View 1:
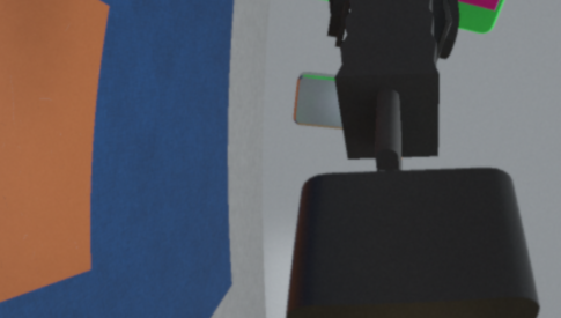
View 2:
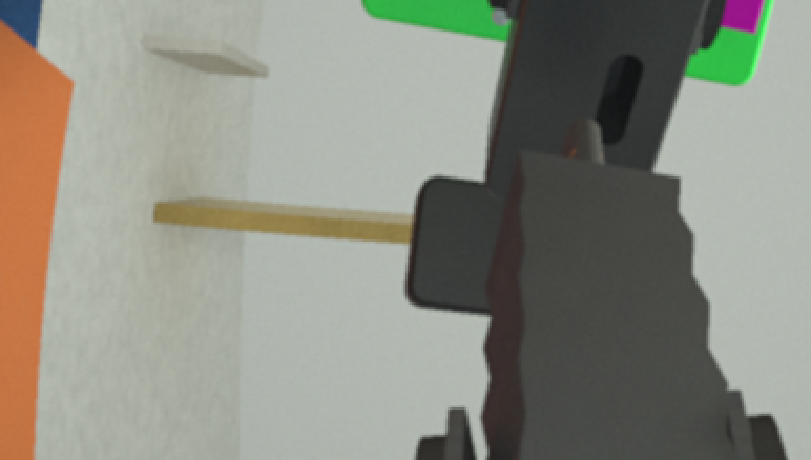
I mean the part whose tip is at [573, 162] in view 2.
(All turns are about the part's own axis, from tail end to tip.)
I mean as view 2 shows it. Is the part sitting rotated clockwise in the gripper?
yes

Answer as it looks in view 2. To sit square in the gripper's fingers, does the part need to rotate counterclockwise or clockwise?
counterclockwise

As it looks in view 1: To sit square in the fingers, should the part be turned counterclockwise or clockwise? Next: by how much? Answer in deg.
clockwise, 17°

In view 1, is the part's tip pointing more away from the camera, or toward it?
toward
